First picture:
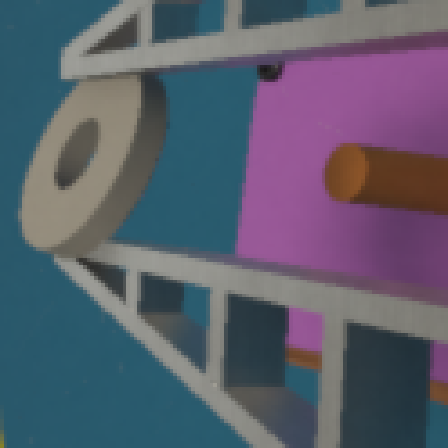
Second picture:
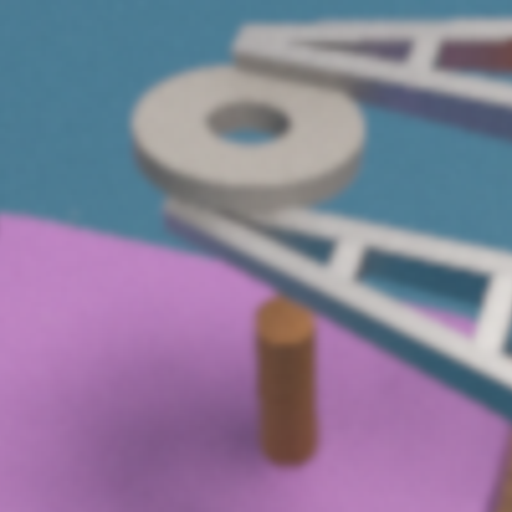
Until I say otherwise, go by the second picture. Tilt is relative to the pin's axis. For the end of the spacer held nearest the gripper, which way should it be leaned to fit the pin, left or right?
left
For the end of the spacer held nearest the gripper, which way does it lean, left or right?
right
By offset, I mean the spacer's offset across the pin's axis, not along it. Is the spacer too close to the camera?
Yes.
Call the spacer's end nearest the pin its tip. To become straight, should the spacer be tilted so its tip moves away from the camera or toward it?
It should be tilted so its tip moves away from the camera.
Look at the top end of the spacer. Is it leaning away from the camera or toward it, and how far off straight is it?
Away from the camera, 15 degrees
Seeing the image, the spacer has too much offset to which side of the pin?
The left
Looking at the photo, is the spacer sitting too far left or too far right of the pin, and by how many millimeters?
Too far left, 4 mm
